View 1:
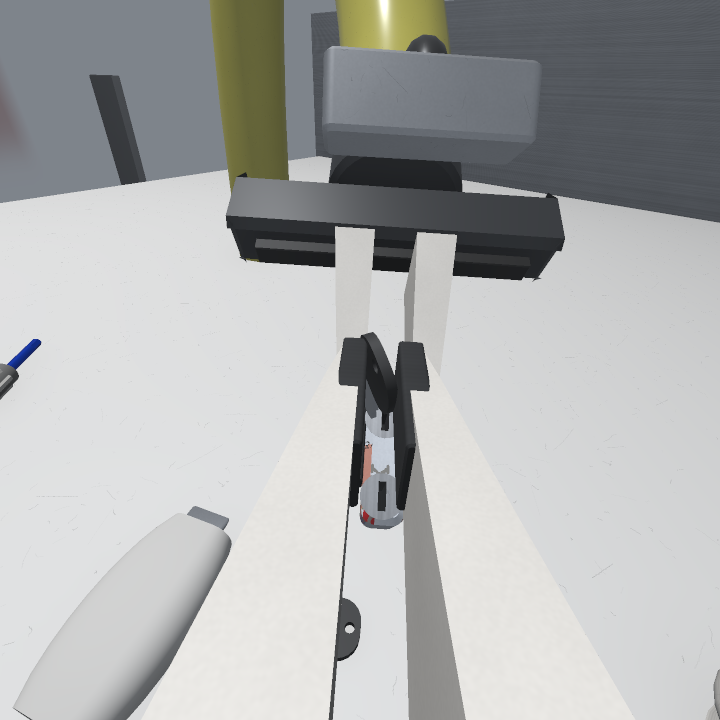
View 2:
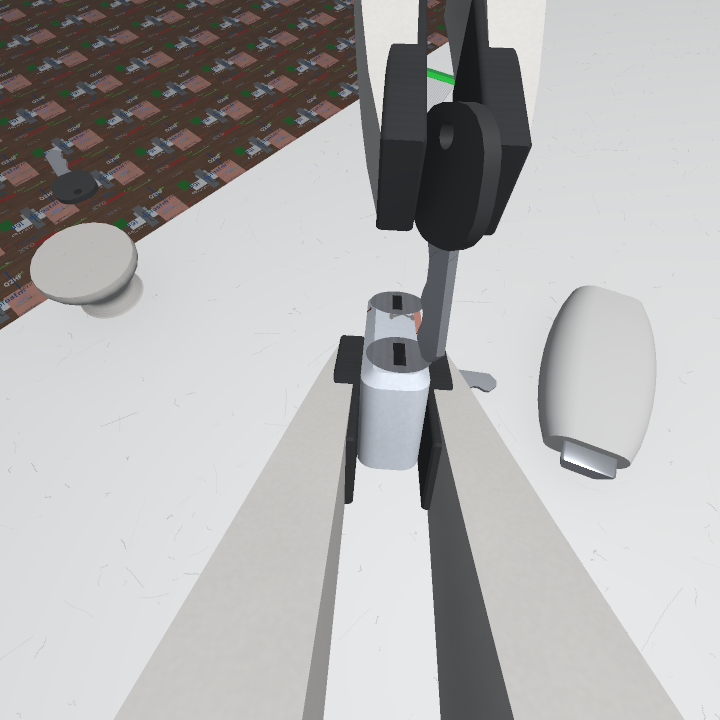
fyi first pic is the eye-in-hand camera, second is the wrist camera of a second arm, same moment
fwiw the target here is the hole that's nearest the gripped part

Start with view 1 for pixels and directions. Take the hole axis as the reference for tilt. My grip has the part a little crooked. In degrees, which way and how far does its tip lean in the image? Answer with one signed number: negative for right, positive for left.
2°
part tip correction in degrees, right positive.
2
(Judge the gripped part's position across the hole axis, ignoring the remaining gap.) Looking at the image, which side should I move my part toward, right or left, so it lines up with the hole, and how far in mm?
Right, 6.2 mm
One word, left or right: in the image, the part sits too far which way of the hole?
left
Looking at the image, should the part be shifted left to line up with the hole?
No
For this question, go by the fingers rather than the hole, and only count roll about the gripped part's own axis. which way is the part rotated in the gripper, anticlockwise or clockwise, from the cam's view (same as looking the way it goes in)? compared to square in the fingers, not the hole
anticlockwise
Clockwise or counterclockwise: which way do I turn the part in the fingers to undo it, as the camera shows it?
clockwise
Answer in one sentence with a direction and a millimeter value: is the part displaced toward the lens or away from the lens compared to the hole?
It is displaced 1.5 mm away from the lens.
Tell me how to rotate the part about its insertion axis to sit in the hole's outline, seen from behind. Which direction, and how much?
Clockwise, 24 degrees
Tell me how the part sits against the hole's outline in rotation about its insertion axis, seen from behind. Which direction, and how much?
Counterclockwise, 24 degrees
